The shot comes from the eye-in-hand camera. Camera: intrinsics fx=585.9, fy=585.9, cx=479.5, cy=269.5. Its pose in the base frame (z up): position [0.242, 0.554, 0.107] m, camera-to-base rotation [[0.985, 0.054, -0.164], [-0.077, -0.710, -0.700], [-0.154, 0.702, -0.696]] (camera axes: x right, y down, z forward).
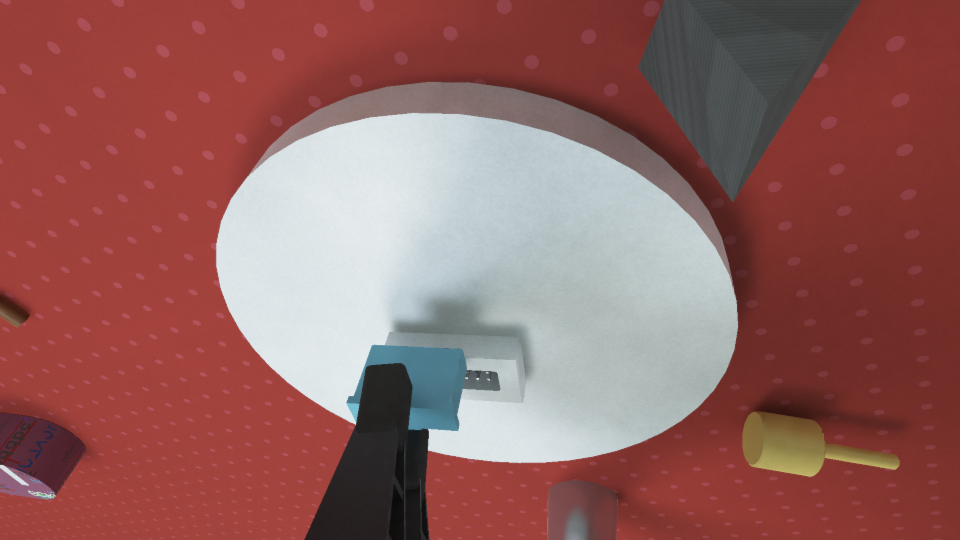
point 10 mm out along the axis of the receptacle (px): (446,411)
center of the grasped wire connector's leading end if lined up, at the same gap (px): (453,383)
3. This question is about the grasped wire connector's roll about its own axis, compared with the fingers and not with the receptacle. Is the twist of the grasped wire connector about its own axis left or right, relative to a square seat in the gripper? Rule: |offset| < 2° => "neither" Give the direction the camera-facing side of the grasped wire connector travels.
neither
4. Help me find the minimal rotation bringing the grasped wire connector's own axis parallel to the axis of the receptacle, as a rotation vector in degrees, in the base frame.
[0, 0, 0]
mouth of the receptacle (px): (454,379)
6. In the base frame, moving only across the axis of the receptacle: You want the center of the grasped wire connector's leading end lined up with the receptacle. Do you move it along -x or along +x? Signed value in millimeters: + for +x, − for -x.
7.6
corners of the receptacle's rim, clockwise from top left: (407,366), (497,371), (500,391), (413,386)
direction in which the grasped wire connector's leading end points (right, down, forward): [0.15, -0.70, 0.70]
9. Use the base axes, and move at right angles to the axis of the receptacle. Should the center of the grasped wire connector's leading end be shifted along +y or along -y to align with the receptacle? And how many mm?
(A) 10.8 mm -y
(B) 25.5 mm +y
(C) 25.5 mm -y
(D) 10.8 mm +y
A
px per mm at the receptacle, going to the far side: 2.1
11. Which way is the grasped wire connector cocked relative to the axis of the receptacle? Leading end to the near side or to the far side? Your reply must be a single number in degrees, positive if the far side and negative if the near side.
0
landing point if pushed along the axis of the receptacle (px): (420,352)
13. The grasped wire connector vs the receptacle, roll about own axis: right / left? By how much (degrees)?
0°
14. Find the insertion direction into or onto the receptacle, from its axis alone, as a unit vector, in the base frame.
[0.00, 0.00, -1.00]
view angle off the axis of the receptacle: 57°
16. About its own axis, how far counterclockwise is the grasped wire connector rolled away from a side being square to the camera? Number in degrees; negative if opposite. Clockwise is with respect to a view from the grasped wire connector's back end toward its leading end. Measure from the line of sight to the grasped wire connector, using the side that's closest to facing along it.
21
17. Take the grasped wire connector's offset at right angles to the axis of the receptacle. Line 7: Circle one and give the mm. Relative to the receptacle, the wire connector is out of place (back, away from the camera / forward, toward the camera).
Forward, toward the camera, 8.3 mm
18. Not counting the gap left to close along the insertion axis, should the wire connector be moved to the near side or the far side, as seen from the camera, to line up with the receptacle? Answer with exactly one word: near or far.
far
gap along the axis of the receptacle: 1.3 mm
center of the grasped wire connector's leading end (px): (419,356)
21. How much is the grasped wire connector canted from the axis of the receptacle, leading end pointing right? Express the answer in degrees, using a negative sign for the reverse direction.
0
